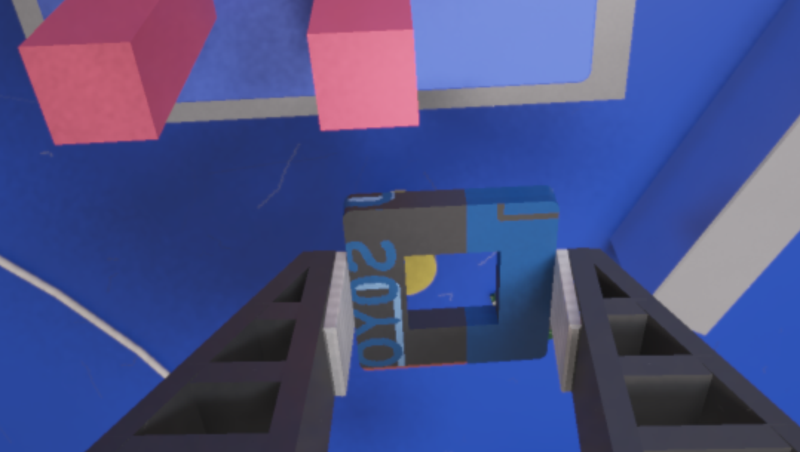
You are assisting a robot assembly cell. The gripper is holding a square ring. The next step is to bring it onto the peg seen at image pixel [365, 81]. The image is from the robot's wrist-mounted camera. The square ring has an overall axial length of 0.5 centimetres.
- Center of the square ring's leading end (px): x=451, y=272
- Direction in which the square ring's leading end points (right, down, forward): [-0.10, -0.60, 0.79]
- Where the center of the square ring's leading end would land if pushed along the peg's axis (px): x=450, y=268
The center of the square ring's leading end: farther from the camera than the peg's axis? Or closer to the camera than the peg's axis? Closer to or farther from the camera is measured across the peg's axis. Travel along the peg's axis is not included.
Farther
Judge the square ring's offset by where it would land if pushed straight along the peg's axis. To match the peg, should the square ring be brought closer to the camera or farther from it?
Closer
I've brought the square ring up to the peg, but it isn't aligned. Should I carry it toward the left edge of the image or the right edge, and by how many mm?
The left edge, 10.3 mm
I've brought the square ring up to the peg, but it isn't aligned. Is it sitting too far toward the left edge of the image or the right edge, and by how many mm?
The right edge, 10.3 mm
